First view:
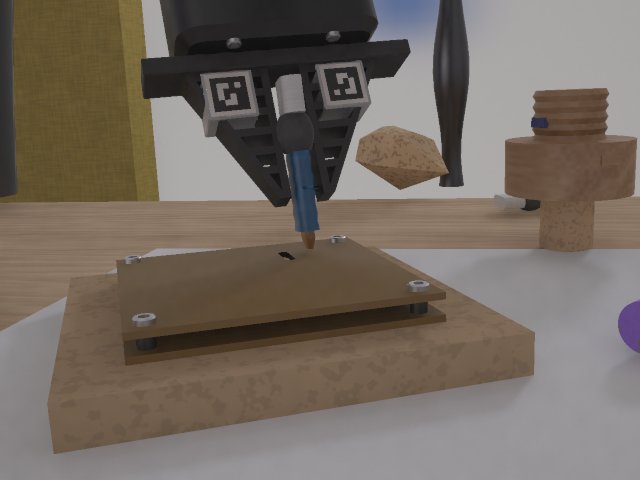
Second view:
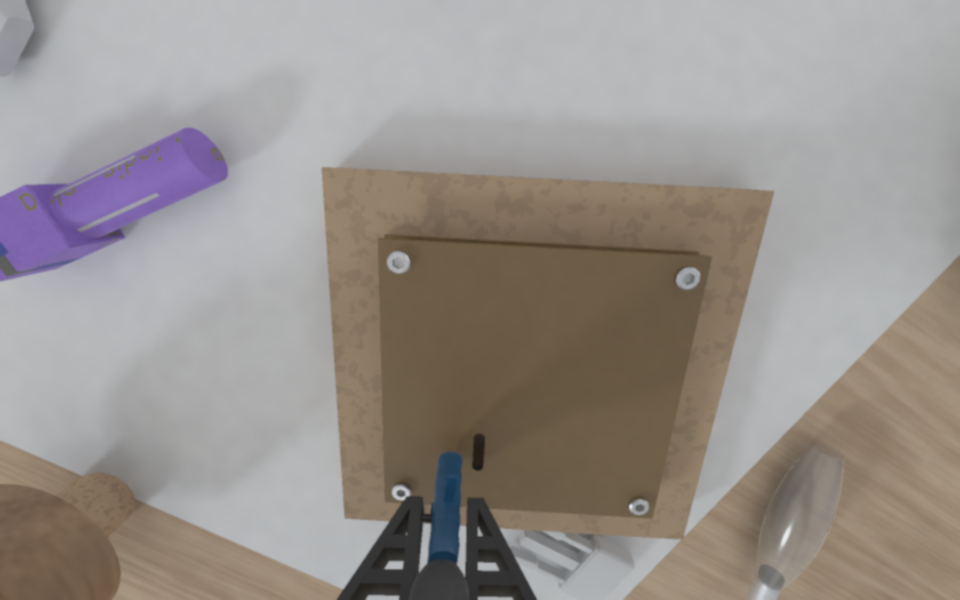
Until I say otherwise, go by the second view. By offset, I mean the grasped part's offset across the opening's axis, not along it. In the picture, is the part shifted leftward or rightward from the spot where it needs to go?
It's shifted leftward.
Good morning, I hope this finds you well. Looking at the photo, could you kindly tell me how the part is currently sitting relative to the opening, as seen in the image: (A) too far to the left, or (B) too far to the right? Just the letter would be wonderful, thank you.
A
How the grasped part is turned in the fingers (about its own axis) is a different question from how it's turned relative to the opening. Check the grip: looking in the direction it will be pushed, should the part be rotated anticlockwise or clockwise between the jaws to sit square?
It should be rotated anticlockwise between the jaws.
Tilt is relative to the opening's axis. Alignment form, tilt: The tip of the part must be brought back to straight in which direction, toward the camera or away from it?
The tip must be brought back 8° away from the camera.
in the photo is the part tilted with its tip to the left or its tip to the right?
left
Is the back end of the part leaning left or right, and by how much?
Right, 3°
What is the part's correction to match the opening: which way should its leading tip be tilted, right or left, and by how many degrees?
Right, 3 degrees
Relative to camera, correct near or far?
Near
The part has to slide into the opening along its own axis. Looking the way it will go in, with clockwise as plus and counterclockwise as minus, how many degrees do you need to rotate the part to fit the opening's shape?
-5°
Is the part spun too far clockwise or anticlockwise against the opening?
clockwise
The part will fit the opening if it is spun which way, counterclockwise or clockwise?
counterclockwise
